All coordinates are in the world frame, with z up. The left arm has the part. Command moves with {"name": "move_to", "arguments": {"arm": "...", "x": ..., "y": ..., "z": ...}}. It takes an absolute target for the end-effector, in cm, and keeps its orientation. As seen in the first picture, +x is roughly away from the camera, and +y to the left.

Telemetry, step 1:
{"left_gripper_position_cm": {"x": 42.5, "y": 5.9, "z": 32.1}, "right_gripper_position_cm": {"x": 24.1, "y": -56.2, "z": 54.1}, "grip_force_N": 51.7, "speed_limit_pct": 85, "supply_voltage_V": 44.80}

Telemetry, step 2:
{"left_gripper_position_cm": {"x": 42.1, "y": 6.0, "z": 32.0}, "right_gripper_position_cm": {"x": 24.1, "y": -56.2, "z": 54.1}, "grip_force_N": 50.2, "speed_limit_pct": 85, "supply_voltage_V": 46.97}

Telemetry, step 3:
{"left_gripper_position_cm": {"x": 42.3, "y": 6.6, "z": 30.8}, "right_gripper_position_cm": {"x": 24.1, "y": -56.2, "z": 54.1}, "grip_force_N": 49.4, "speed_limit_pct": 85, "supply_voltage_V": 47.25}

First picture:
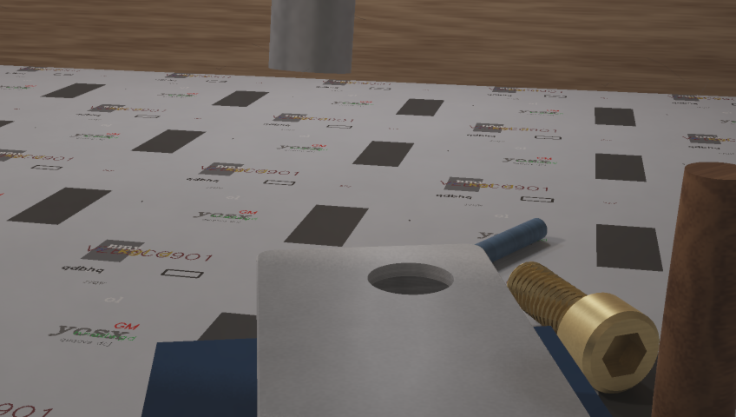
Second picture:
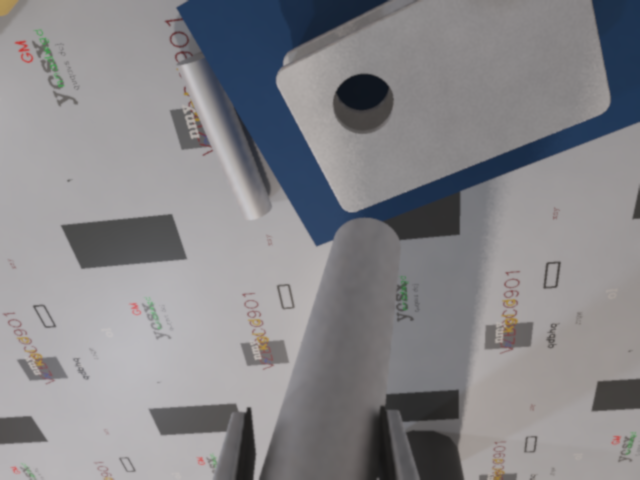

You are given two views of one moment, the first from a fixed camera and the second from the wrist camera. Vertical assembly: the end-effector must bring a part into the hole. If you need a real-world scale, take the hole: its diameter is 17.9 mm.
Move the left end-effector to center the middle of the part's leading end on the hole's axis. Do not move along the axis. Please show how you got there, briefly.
Now at {"x": 42.3, "y": 6.6, "z": 30.8}
Move by {"x": -0.9, "y": -2.0, "z": 0.0}
x: 42.3 - 0.9 = 41.4
y: 6.6 - 2.0 = 4.6
z: 30.8 + 0.0 = 30.8
Answer: {"name": "move_to", "arguments": {"arm": "left", "x": 41.4, "y": 4.6, "z": 30.8}}
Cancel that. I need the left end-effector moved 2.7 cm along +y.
{"name": "move_to", "arguments": {"arm": "left", "x": 42.3, "y": 9.3, "z": 30.8}}
